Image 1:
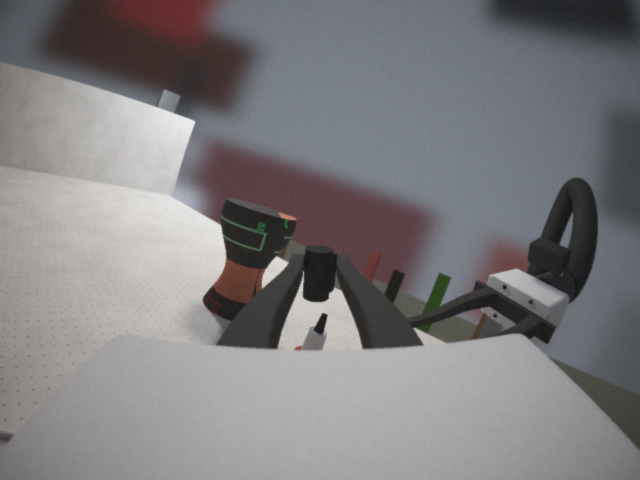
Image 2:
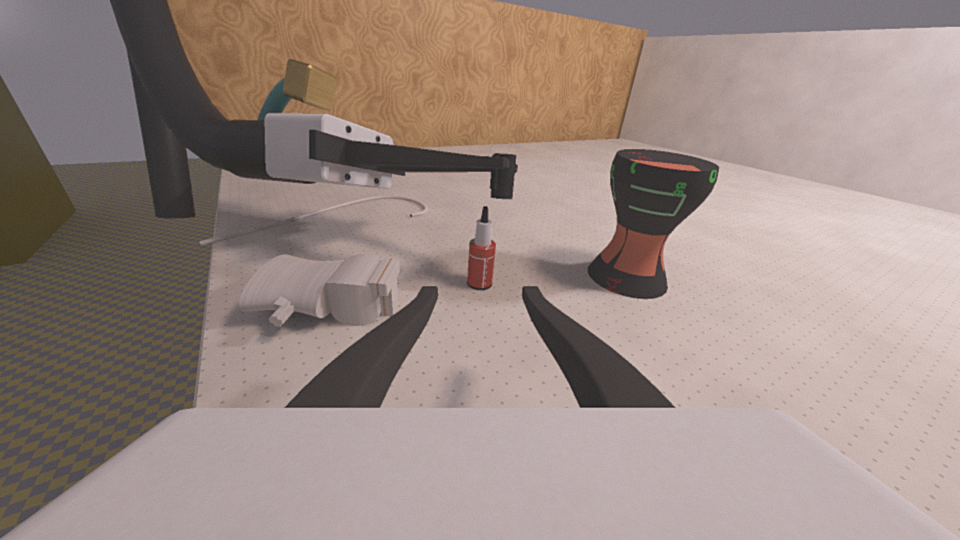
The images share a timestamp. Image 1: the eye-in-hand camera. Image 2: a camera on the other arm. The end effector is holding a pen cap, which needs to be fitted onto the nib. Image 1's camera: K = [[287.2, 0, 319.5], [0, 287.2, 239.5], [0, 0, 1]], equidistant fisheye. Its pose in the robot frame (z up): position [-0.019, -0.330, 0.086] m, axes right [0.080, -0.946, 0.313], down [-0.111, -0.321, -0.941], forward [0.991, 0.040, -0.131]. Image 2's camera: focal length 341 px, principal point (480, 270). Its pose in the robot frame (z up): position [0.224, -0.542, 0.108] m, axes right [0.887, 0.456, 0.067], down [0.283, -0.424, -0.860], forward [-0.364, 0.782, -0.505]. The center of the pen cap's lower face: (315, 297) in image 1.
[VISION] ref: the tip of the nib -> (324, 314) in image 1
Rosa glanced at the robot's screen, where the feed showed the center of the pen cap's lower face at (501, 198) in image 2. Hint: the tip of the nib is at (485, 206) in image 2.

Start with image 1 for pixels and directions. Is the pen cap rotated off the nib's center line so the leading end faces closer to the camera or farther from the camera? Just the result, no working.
Farther
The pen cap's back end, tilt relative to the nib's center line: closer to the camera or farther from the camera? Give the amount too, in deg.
Closer, 7 degrees
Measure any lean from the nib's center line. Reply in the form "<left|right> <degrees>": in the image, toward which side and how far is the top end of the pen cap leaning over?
left 13
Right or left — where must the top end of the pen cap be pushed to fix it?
It must be pushed to the right.
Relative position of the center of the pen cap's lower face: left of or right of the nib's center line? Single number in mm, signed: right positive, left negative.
-8
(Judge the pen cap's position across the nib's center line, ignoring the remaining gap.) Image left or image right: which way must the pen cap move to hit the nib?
Image right
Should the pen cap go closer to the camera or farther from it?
Closer
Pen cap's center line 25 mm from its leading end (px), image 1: (318, 255)
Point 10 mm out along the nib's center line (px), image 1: (330, 298)
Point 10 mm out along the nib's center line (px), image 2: (486, 192)
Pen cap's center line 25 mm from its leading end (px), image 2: (504, 160)
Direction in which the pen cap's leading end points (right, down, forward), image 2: [-0.07, 0.96, 0.26]
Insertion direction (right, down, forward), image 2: [-0.07, 0.86, 0.51]
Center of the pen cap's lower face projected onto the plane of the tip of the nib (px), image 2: (500, 206)
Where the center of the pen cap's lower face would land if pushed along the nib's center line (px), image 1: (312, 305)
